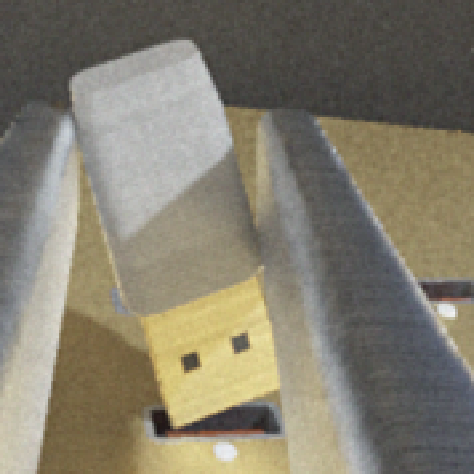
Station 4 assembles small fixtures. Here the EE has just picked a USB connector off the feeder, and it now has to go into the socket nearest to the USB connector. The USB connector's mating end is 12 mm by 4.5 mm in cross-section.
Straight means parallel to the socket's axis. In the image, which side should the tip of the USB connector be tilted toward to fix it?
Left
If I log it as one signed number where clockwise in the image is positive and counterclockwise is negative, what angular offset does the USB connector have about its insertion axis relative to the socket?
-4°
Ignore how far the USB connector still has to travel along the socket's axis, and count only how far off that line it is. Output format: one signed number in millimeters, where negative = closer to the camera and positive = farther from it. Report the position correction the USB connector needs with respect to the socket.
-1
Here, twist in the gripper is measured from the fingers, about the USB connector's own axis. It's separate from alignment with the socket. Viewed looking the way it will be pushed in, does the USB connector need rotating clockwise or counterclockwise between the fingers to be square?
clockwise
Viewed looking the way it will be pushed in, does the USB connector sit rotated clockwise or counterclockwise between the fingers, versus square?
counterclockwise
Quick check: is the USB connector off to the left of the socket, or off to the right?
It's off to the right.
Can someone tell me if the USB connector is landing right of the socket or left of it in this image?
It's landing right of it.
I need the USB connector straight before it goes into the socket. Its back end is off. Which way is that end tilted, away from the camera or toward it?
Toward the camera.
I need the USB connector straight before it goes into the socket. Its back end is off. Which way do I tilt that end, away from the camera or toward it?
Away from the camera.
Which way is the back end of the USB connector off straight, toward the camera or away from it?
Toward the camera, by 3°.
